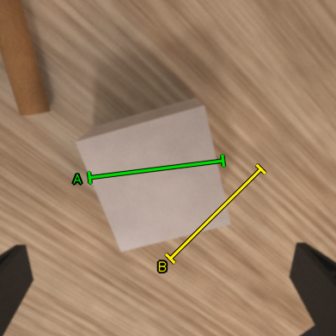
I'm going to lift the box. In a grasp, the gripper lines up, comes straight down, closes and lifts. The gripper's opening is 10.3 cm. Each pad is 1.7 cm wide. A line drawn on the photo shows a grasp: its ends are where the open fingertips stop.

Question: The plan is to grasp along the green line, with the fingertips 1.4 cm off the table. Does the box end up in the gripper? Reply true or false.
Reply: true
